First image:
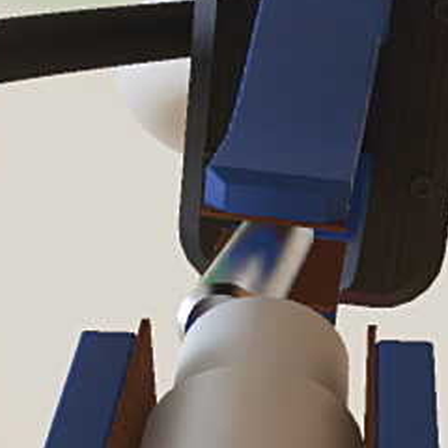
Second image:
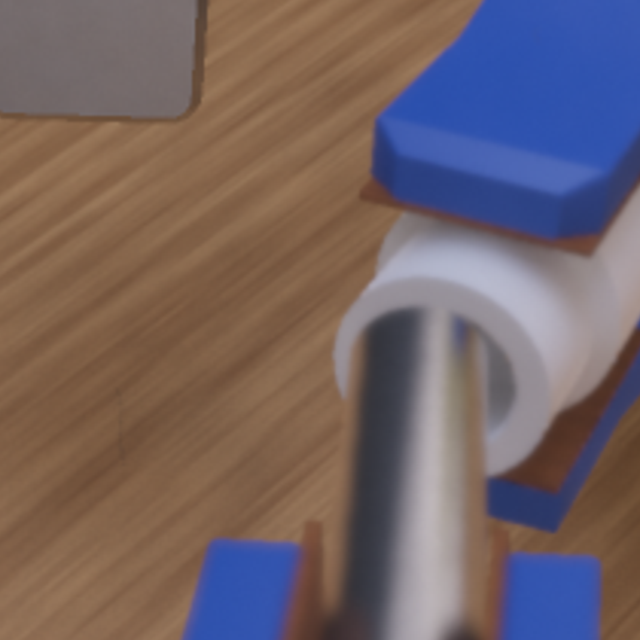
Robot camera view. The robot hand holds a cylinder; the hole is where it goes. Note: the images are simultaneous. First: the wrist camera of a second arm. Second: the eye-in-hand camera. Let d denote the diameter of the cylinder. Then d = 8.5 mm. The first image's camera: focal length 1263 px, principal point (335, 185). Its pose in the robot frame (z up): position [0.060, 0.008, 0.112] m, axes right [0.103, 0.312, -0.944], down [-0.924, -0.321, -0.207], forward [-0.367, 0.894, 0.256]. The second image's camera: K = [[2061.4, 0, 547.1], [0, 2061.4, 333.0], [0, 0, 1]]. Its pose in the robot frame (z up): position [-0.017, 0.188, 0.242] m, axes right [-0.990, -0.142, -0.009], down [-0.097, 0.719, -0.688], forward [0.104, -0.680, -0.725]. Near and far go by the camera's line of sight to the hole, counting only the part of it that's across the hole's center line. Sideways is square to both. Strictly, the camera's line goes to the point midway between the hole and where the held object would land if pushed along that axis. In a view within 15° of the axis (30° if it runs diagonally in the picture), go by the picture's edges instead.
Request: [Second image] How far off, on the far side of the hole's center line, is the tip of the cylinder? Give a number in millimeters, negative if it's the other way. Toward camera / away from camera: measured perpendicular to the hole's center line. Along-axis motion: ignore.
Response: -3.9
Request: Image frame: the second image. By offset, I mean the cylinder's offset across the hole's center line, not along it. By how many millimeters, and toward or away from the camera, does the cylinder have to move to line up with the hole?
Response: 3.9 mm away from the camera.
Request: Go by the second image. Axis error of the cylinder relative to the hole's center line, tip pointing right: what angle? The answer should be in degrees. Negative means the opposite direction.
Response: -19.4
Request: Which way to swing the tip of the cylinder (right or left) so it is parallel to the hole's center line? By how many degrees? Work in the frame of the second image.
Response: 19.4° right
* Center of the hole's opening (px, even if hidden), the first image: (264, 364)
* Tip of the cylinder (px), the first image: (220, 329)
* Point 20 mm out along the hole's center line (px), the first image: (280, 238)
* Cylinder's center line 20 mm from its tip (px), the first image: (256, 270)
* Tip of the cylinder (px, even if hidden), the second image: (419, 354)
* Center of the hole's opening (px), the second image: (440, 380)
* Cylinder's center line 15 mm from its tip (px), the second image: (410, 511)
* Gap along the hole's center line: 4.5 mm
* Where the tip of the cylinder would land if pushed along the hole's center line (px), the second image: (444, 321)
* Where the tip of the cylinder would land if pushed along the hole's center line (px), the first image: (215, 361)
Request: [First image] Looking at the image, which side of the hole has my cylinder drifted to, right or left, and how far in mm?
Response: Left, 4.4 mm
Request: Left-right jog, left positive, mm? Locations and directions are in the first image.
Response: -4.4 mm
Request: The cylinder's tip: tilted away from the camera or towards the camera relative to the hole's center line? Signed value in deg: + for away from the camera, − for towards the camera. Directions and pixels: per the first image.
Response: -18.7
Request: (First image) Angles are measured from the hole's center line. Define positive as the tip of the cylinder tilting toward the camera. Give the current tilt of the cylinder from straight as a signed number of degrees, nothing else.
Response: 18.7
